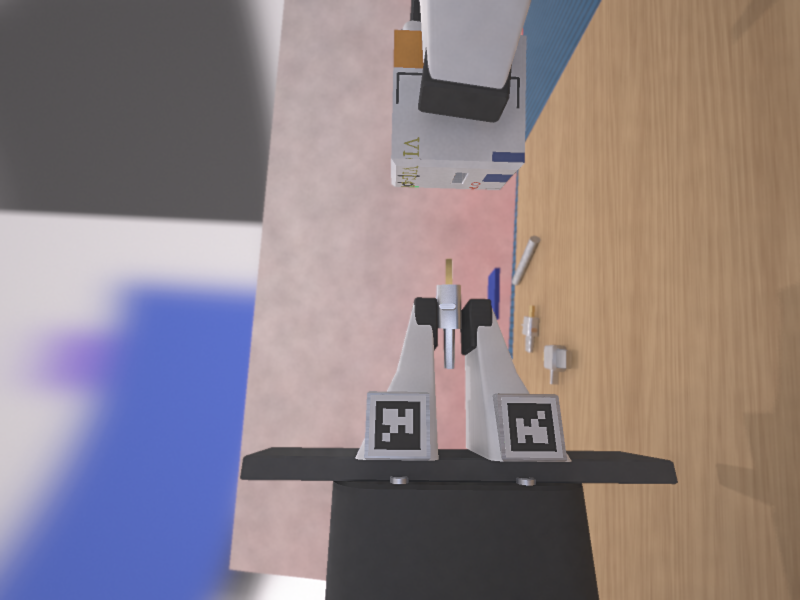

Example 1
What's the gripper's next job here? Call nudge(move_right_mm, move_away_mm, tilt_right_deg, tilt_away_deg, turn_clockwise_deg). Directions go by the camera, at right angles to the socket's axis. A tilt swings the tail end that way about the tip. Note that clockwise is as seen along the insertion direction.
nudge(2.5, -38.2, -1, 2, 12)

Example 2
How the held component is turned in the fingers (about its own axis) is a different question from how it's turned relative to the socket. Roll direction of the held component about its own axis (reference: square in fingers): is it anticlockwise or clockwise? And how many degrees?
12 deg anticlockwise
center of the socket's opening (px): [459, 178]
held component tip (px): [448, 260]
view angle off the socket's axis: 68 deg
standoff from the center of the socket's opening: 13.7 mm
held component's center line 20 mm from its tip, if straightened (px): [447, 316]
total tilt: 3 deg
